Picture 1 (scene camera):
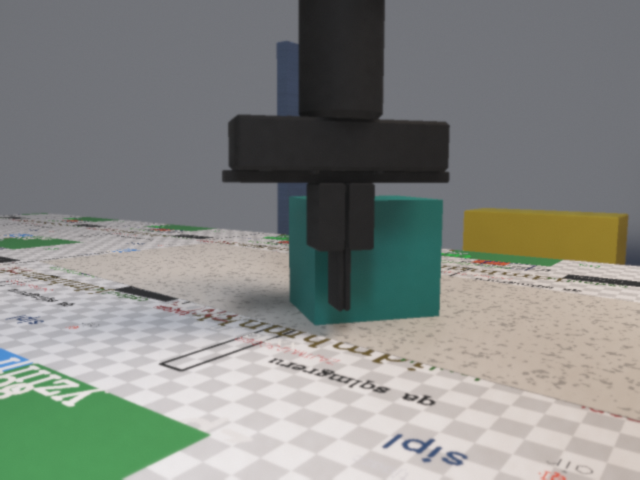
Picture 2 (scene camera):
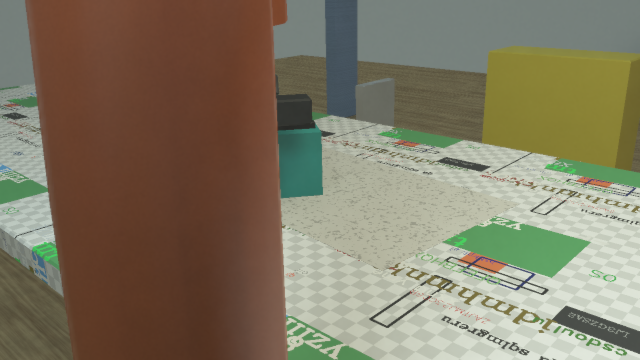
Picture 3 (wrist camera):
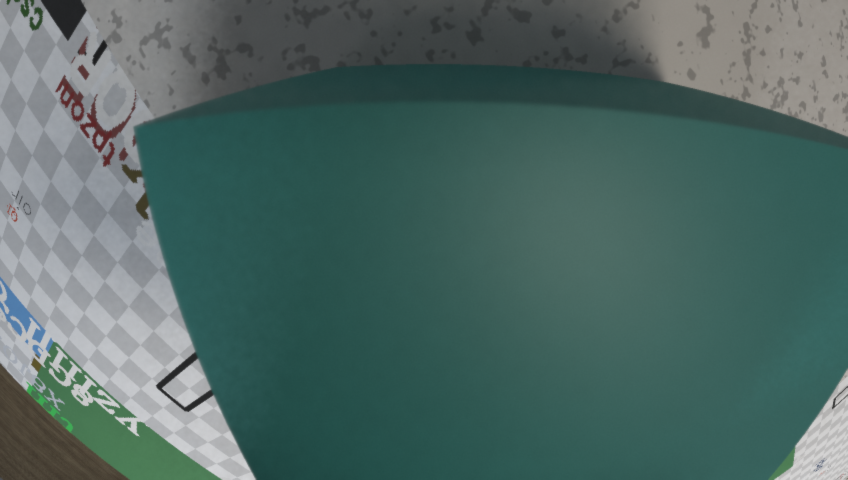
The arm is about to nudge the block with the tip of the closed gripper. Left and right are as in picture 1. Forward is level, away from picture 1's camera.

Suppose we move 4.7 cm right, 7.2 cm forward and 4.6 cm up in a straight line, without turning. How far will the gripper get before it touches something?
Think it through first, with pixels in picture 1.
Path of the gripper's tip: [338, 307] to [407, 211]
Height above the table: 1.4 cm to 6.0 cm
After 0.9 cm, a finger hits the block at [364, 233].
Answer: About 0.9 cm
